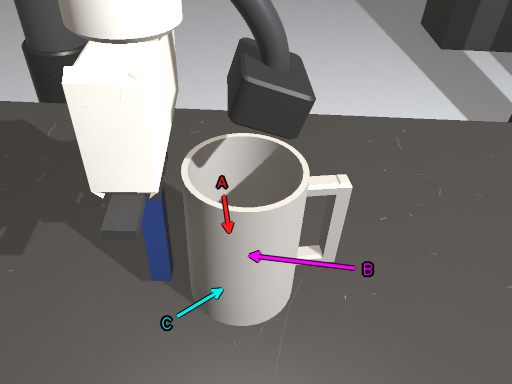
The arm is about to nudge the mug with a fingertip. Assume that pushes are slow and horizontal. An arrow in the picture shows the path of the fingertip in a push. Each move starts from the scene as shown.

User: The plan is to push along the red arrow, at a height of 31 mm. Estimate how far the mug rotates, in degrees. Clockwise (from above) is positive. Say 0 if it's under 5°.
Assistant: -8

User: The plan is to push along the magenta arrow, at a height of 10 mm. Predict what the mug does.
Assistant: It slides, and turns counterclockwise by about 15° (seen from above).
